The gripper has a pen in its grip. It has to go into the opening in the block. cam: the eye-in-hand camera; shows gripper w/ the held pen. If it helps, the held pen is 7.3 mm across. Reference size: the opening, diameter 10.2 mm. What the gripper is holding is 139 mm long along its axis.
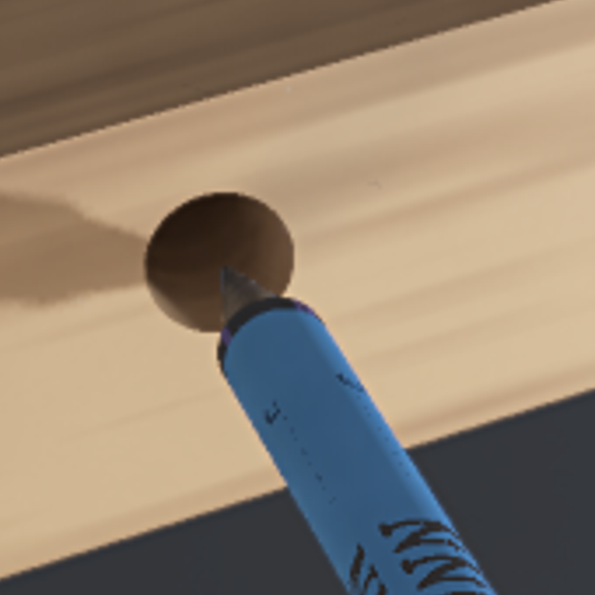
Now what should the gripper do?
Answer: It's lined up and straight, so push it straight in.
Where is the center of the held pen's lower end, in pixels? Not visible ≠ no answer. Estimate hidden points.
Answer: [226, 271]
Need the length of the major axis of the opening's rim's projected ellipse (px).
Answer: 152 px
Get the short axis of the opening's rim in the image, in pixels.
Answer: 138 px
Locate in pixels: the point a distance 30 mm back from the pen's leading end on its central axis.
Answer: [366, 502]
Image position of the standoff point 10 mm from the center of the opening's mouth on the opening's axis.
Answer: [263, 335]
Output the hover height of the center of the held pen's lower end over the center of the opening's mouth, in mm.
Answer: 0.2 mm
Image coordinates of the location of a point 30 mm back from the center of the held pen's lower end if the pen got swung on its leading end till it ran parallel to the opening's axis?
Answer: [366, 502]
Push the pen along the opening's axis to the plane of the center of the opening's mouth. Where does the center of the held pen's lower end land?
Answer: [225, 270]
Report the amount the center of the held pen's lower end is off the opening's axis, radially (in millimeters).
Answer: 0.6 mm
